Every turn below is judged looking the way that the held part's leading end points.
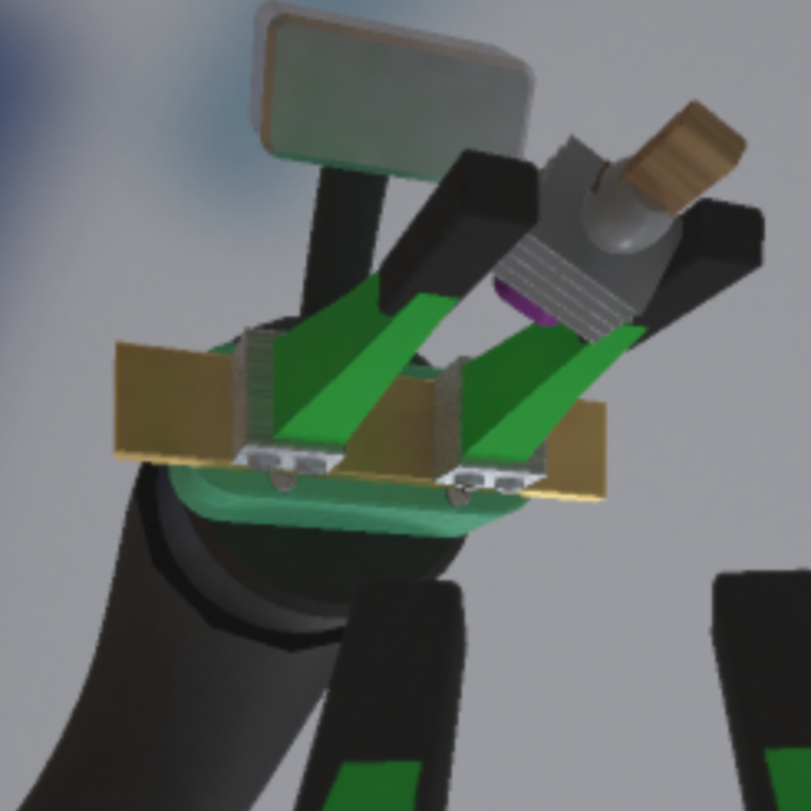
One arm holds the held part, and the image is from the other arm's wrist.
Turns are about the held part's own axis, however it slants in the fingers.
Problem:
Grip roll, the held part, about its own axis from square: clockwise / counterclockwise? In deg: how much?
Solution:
Counterclockwise, 26.9 degrees
